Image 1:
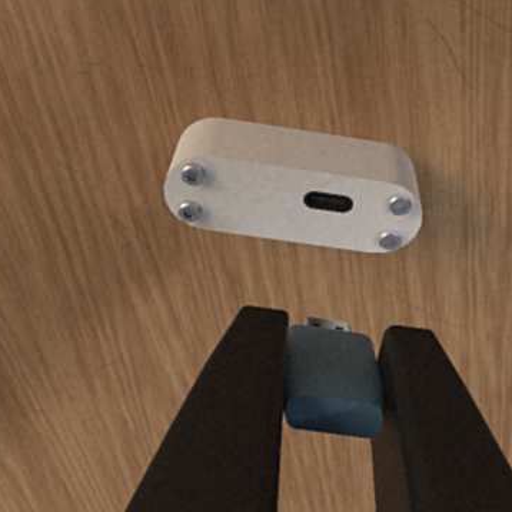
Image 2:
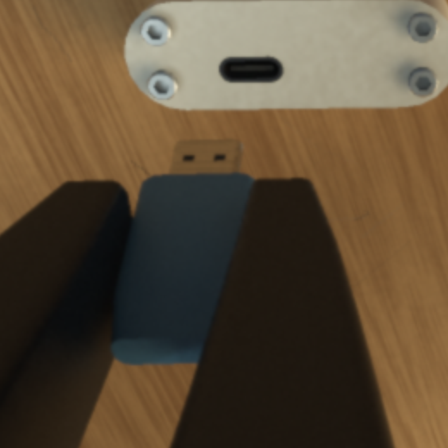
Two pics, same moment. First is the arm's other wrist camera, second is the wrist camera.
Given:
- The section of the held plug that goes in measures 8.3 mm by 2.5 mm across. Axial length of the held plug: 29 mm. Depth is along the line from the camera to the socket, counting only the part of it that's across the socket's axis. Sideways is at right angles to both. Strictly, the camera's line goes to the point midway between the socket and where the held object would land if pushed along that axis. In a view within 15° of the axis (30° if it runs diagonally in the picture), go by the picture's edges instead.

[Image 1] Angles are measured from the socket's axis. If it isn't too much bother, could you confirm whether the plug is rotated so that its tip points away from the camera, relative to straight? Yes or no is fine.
Yes
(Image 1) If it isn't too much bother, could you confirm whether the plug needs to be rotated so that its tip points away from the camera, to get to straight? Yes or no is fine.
No
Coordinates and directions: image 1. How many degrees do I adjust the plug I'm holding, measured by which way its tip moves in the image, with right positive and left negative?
2°
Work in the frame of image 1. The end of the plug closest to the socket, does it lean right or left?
It leans left.
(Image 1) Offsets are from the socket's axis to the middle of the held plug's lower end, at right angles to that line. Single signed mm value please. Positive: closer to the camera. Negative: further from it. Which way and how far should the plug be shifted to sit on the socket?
1.4
